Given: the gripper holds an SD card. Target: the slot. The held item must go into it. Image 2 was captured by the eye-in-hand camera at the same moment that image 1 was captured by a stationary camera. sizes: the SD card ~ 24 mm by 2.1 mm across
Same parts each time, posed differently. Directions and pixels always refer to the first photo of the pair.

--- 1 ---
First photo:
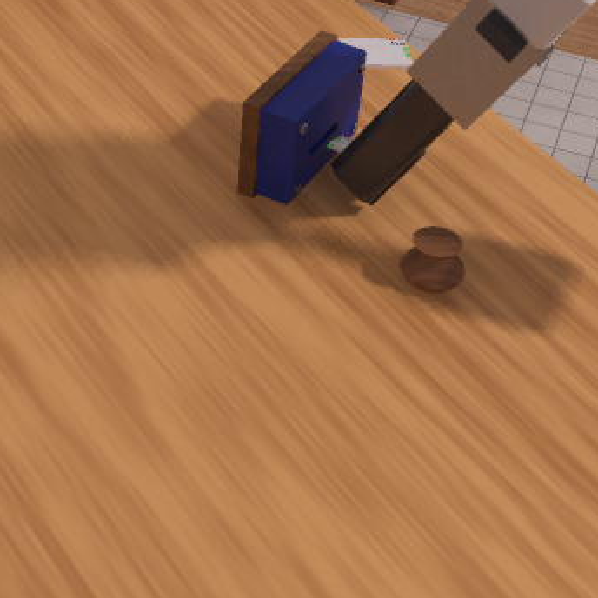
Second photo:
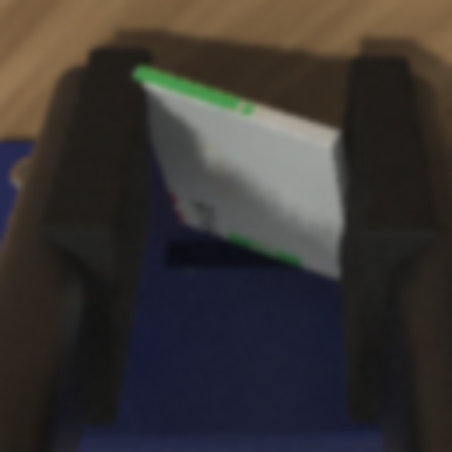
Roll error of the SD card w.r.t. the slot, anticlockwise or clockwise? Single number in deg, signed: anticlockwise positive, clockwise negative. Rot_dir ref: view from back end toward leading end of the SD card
-24
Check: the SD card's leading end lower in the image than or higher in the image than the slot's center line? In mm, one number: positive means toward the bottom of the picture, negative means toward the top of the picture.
-0.6

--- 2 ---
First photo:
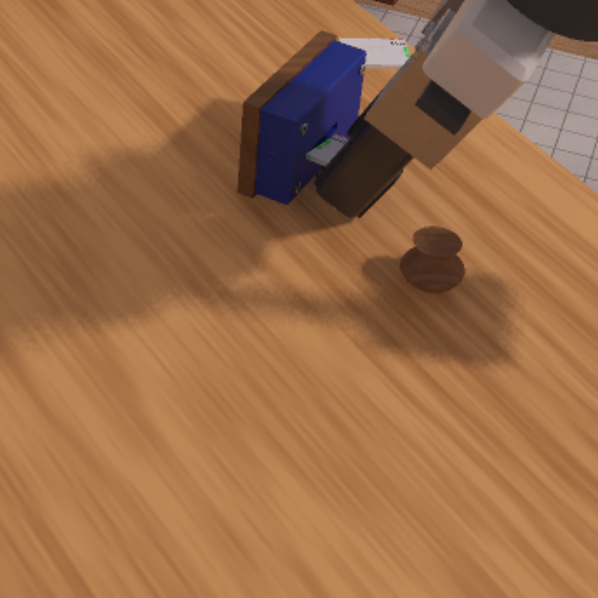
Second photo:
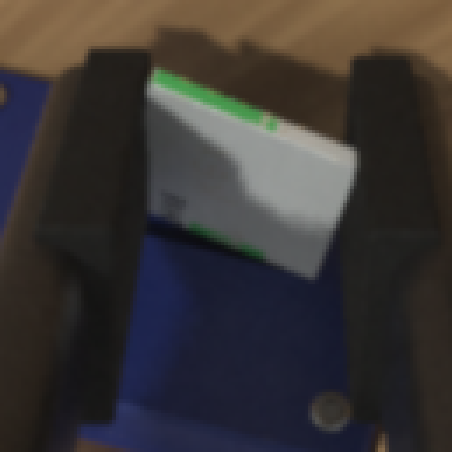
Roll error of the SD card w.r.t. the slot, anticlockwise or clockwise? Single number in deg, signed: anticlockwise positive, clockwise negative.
-6
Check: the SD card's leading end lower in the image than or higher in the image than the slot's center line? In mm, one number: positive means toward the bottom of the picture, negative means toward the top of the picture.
+2.9

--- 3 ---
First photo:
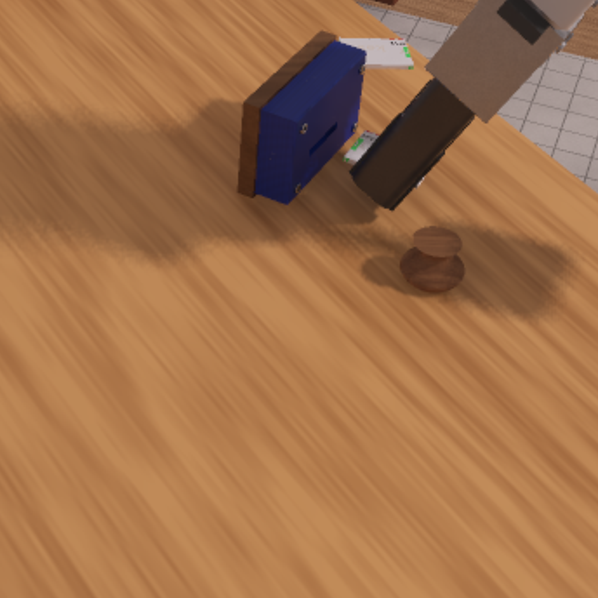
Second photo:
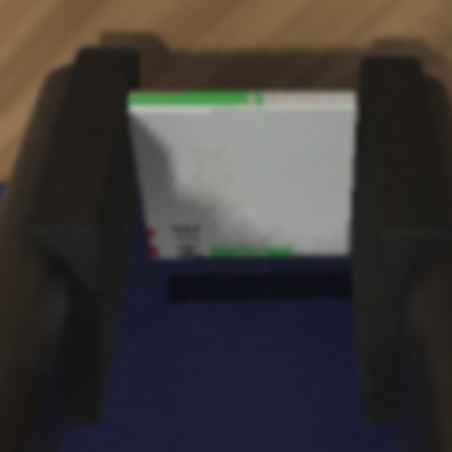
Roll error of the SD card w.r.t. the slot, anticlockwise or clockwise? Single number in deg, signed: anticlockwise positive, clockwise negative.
-2
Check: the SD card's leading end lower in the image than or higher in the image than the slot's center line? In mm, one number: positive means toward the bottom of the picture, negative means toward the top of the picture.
-1.8

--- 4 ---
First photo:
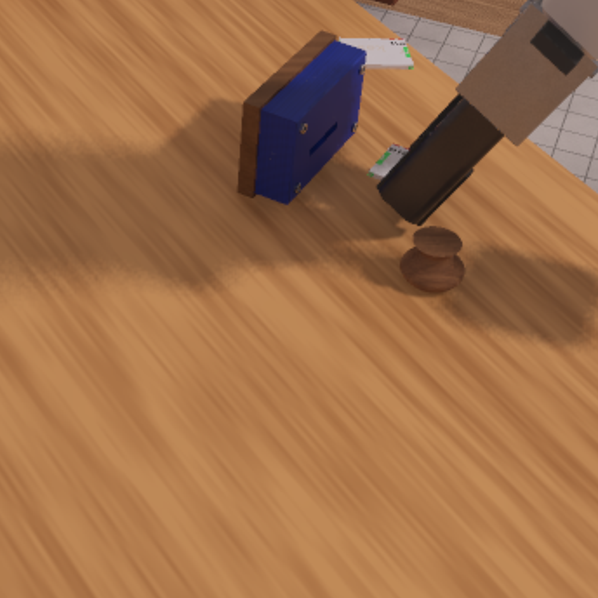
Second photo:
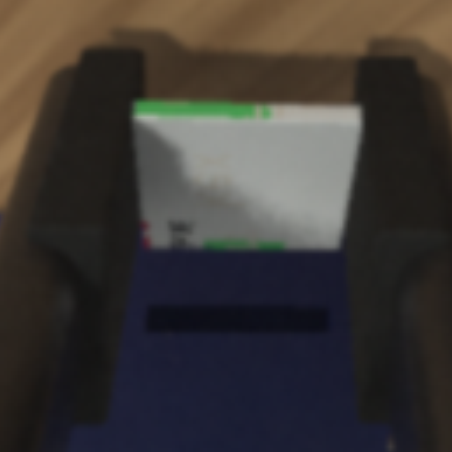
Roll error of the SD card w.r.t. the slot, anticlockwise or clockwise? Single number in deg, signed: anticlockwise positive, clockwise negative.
0
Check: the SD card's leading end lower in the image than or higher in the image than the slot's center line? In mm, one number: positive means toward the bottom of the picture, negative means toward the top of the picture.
0.0

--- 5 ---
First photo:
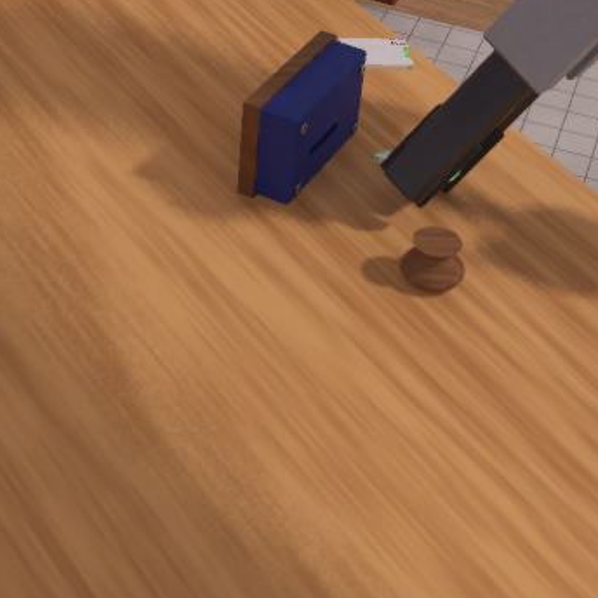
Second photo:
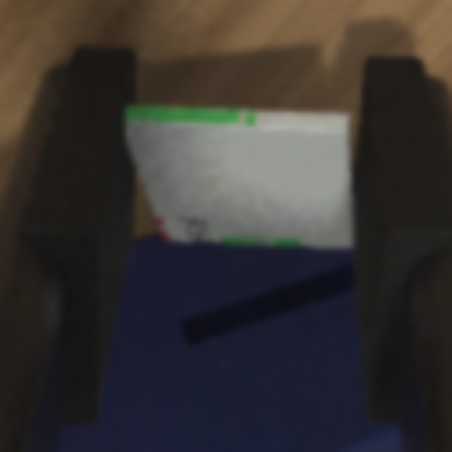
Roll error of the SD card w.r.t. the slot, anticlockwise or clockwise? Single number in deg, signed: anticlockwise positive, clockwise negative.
-25
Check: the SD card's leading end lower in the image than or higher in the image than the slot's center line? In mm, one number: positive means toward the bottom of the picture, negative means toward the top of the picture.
-1.5
